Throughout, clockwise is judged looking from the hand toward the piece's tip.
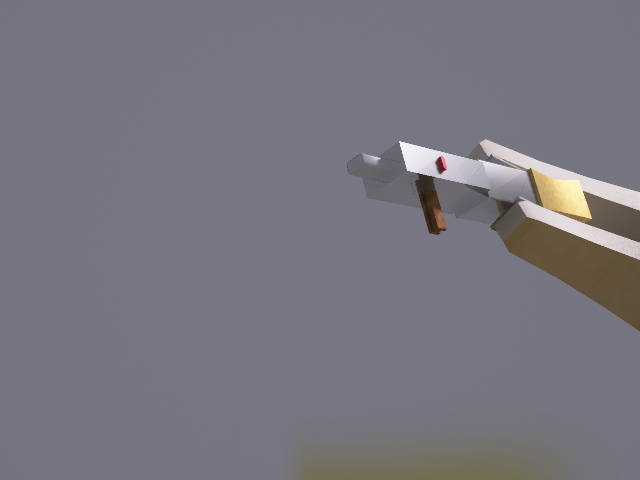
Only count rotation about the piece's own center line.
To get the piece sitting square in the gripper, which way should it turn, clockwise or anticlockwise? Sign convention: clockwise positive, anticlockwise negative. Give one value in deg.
21
